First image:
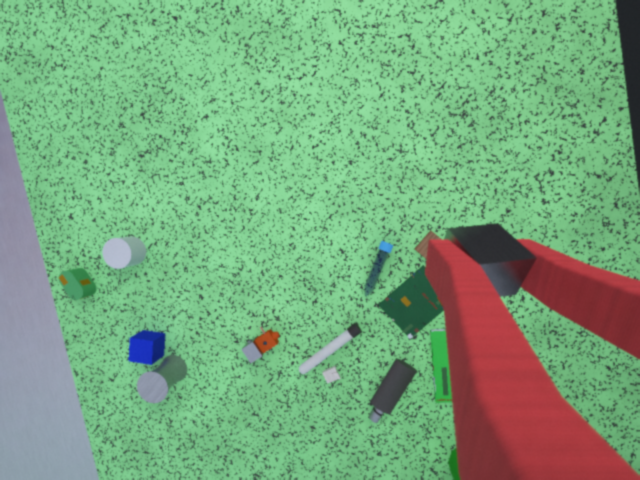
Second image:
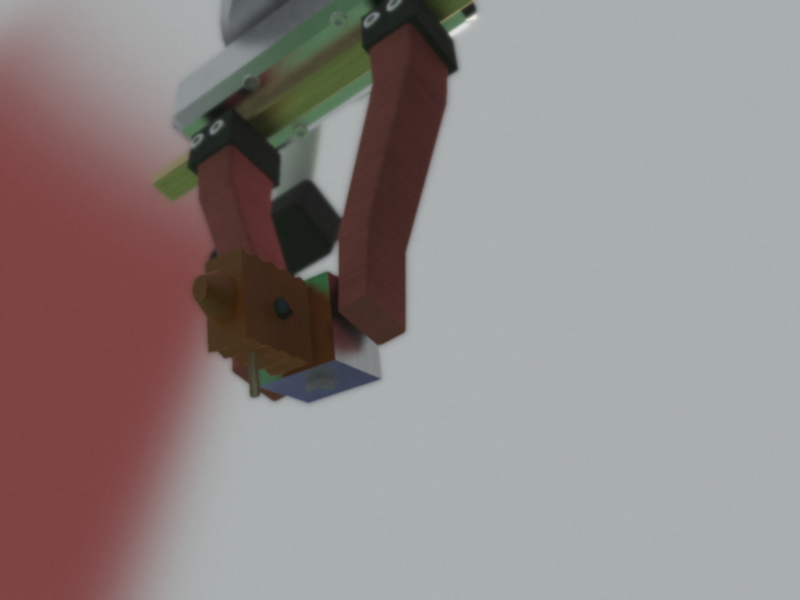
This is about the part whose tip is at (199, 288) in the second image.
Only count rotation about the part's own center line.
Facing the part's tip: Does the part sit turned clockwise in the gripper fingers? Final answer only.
Yes
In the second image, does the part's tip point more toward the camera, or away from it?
Toward
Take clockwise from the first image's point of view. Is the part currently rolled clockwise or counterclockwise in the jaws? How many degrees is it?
8.9° counterclockwise
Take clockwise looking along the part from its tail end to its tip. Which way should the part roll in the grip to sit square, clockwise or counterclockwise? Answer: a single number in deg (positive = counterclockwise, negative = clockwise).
-8.9
